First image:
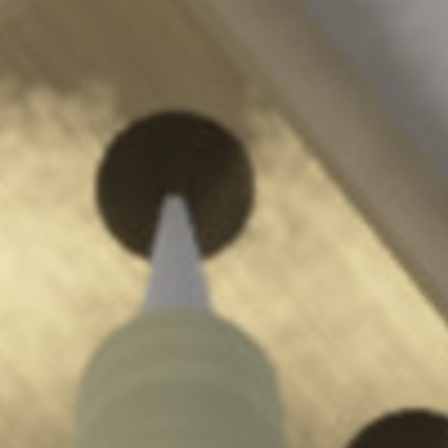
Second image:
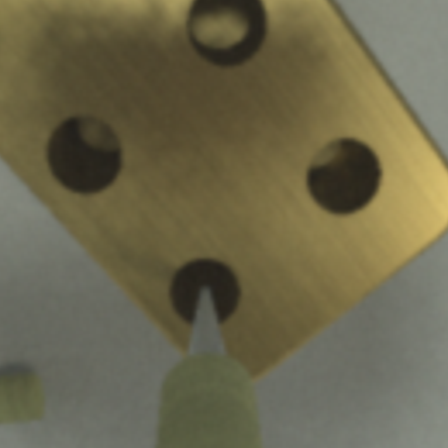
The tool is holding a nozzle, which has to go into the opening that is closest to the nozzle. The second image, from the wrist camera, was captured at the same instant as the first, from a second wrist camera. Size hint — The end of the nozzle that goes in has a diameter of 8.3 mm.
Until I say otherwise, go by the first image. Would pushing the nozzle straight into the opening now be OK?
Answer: Yes. It's lined up and straight, so slide it straight in.
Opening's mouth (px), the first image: (175, 189)
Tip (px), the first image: (174, 205)
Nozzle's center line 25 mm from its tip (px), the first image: (176, 284)
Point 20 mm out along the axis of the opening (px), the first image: (174, 249)
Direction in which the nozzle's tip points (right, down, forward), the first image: [-0.01, -0.21, 0.98]
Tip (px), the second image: (205, 291)
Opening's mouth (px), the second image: (204, 293)
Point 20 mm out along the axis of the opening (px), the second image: (206, 324)
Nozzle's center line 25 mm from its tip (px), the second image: (206, 332)
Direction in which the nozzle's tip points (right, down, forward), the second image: [-0.01, -0.46, 0.89]
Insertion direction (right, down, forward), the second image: [-0.02, -0.45, 0.89]
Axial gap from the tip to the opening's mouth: 2.0 mm
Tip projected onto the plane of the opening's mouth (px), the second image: (205, 288)
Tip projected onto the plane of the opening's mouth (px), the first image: (174, 199)
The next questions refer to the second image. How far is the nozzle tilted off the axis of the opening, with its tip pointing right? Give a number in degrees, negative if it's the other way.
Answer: 0
